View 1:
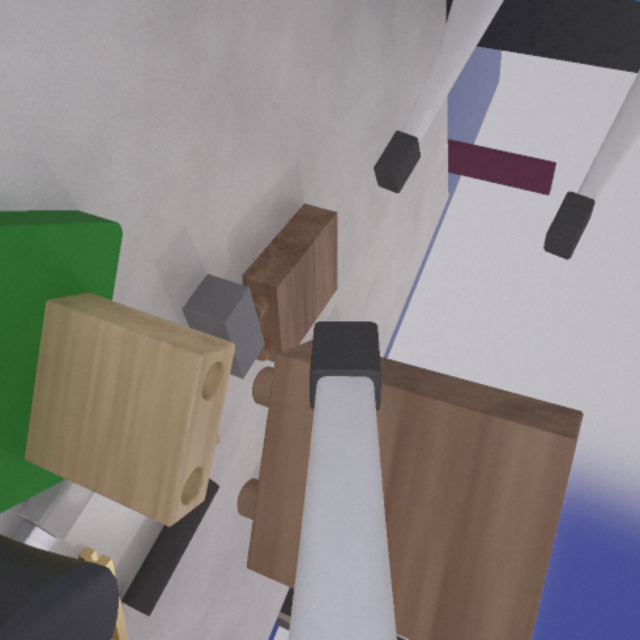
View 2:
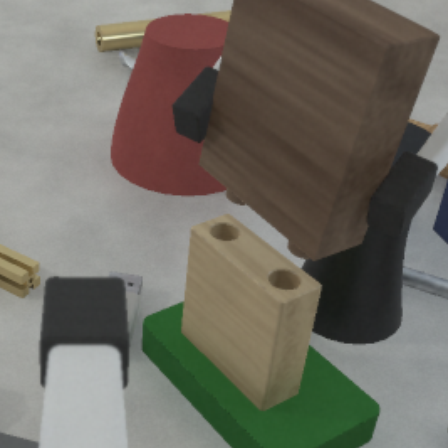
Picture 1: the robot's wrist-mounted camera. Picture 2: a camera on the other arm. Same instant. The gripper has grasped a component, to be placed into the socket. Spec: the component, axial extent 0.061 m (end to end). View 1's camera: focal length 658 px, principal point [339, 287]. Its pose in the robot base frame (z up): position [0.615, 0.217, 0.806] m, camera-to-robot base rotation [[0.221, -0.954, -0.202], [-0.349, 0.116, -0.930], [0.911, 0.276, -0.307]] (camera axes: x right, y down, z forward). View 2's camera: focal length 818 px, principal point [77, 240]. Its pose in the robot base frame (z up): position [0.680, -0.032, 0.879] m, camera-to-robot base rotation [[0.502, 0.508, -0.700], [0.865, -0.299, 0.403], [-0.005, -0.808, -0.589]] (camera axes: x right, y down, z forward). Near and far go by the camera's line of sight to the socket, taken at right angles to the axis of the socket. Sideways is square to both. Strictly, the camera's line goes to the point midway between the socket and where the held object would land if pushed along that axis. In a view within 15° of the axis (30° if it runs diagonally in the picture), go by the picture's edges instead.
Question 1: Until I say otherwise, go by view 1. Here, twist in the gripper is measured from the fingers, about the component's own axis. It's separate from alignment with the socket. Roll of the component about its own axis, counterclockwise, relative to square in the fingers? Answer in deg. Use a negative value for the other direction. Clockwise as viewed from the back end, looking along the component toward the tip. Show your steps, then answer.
Across its tip, its midline runs from [243, 512] to [263, 366]
Square in the fingers, that would run from [257, 498] to [248, 376]
So it's rolled about 19° clockwise
=> -19
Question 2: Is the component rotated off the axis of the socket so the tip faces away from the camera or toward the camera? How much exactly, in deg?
away, 5 degrees
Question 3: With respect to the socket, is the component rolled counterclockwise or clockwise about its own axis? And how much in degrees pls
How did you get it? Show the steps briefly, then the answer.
Across its tip, its midline runs from [243, 512] to [263, 366]
Matched to the socket, that would run from [243, 512] to [263, 366]
So it's rolled about 0°
=> 0 degrees
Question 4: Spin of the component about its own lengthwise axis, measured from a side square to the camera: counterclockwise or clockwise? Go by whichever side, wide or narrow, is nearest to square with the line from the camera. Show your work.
Across its tip, its midline runs from [243, 512] to [263, 366]
Square to the camera, that would run from [224, 519] to [280, 366]
So it's rolled about 27° counterclockwise
=> counterclockwise
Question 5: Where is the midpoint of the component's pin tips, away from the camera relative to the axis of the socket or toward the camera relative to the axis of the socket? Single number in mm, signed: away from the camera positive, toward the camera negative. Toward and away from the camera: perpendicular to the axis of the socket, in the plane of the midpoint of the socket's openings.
-2.3
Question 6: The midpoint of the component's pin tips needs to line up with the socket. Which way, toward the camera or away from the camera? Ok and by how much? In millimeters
away, 2.3 mm
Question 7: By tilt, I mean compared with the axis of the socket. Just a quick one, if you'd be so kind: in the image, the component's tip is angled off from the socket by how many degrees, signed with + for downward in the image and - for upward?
+2°
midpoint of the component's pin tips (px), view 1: [253, 440]
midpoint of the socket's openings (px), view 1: [203, 434]
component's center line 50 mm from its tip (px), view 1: [490, 524]
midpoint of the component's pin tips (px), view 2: [269, 223]
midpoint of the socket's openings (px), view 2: [253, 254]
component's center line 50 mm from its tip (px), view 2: [321, 45]
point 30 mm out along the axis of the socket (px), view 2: [267, 159]
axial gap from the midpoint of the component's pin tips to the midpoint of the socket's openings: 12.0 mm
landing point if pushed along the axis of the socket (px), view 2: [263, 259]
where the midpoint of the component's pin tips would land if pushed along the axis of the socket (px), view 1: [204, 421]
